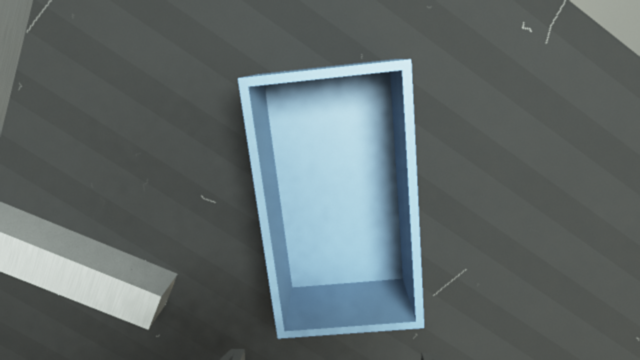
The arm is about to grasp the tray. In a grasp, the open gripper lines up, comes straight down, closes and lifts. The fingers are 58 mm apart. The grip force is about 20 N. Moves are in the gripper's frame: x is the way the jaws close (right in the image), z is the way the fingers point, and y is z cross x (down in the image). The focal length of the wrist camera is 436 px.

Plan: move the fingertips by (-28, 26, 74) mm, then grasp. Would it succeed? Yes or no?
No
